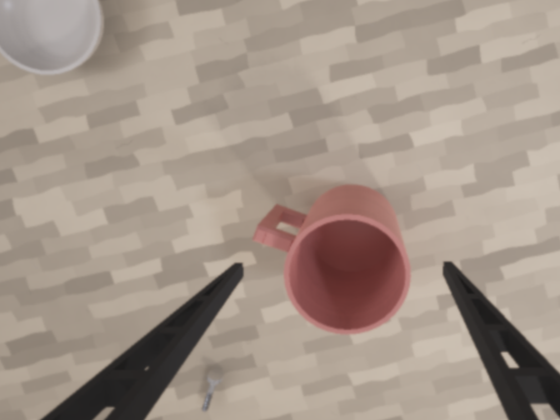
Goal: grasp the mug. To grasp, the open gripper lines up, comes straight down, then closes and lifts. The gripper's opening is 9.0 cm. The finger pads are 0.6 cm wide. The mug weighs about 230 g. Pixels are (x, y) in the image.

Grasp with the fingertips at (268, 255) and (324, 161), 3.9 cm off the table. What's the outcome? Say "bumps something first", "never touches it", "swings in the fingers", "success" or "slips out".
success
